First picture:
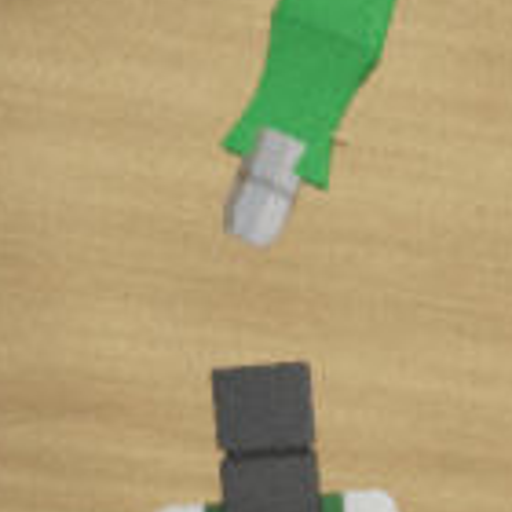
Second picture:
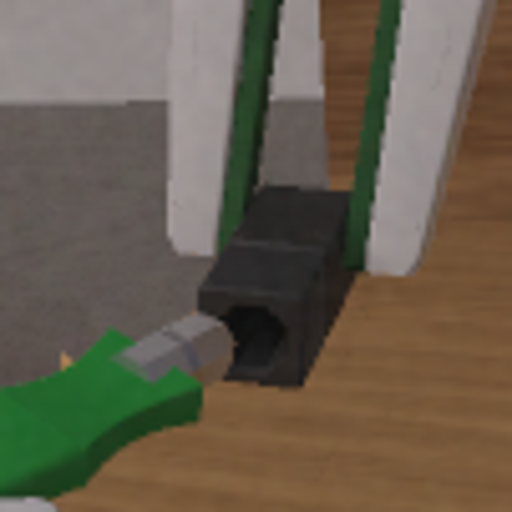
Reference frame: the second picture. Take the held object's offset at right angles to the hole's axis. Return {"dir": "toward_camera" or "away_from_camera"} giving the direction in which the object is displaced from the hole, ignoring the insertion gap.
{"dir": "toward_camera"}

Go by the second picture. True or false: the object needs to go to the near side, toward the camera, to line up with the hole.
False

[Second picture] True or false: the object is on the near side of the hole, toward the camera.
True

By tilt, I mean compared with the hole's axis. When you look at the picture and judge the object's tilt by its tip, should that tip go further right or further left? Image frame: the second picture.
The tip should go further left.

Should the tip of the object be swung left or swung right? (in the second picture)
It should be swung left.

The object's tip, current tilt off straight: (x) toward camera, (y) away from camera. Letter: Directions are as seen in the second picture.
x

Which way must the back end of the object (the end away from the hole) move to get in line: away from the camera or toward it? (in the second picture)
Toward it

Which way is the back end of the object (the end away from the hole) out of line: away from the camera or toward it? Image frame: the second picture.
Away from the camera
